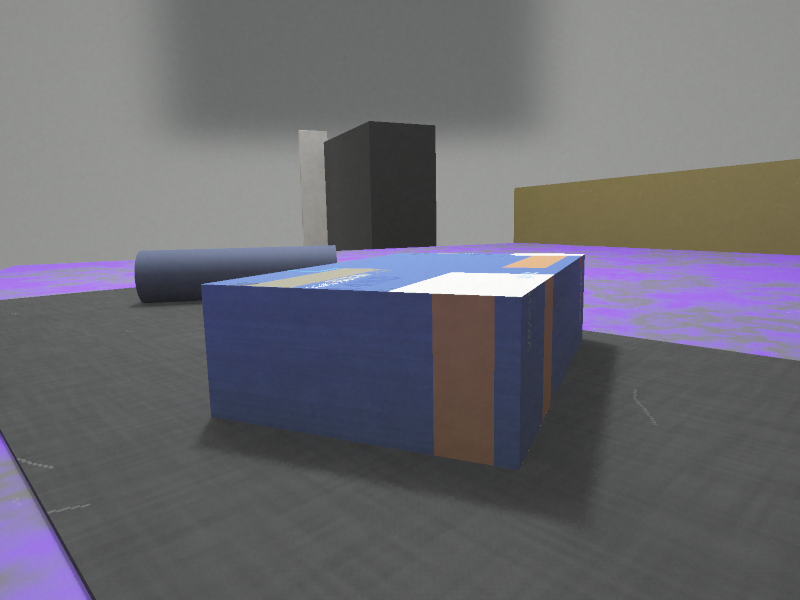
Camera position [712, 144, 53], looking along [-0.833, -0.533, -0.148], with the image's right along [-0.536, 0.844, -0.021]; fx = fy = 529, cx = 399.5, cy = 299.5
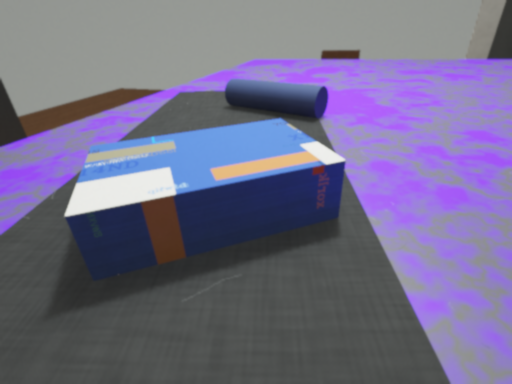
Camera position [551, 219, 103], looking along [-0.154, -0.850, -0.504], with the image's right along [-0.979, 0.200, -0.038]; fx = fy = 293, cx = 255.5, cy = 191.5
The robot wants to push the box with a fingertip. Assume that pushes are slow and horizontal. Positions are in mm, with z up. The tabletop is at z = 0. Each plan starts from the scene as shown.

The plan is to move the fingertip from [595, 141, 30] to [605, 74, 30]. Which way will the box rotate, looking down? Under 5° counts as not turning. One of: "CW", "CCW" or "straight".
CW

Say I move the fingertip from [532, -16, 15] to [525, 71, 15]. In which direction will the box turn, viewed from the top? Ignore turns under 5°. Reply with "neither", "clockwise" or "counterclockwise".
clockwise

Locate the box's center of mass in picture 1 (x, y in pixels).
[437, 318]

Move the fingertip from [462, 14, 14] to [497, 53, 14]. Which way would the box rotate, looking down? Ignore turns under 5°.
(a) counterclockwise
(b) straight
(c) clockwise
c

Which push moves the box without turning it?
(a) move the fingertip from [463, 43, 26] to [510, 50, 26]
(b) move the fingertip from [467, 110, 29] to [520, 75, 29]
(a)
